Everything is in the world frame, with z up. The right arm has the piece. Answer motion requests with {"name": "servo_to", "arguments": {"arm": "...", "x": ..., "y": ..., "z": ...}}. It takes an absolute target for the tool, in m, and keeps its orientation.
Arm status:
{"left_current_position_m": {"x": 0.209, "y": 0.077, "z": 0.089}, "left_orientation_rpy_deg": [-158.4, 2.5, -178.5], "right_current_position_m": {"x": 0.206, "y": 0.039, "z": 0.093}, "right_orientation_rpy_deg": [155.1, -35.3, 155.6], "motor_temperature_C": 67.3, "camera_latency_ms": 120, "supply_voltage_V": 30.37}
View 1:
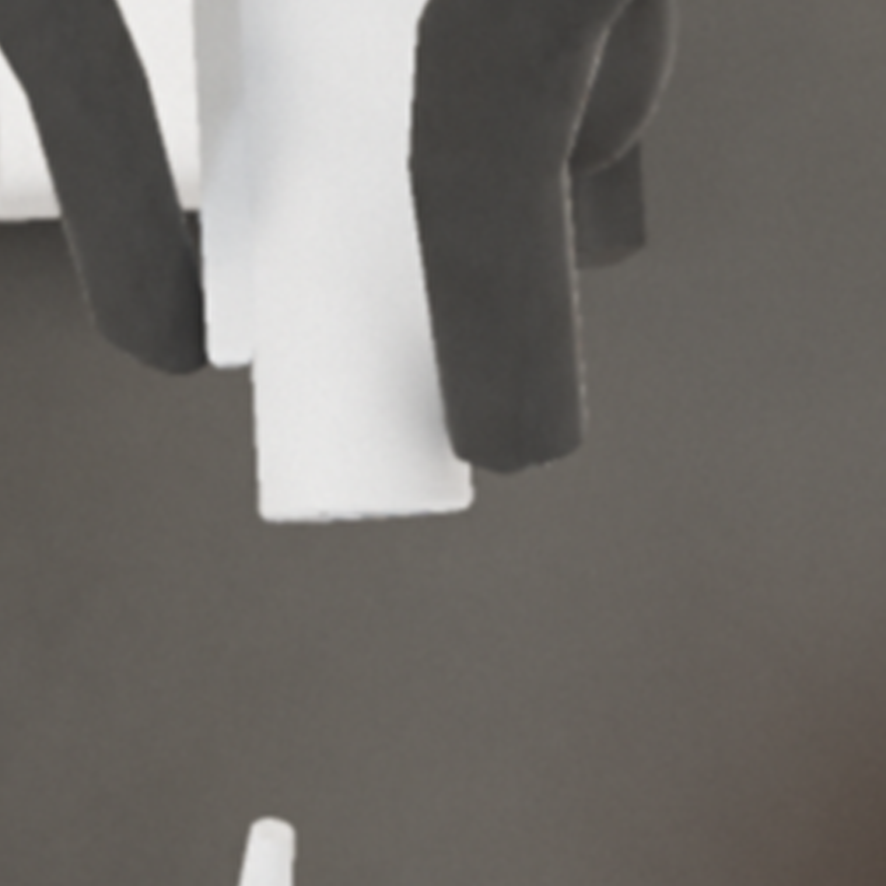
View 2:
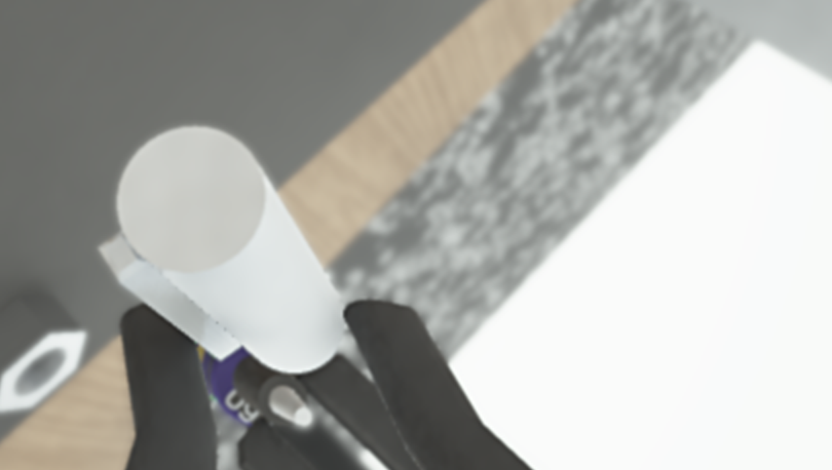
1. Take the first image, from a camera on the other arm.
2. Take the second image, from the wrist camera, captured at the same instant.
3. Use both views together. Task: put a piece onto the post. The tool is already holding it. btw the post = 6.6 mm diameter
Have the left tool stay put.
{"name": "servo_to", "arguments": {"arm": "left", "x": 0.209, "y": 0.077, "z": 0.089}}

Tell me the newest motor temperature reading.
67.3 C
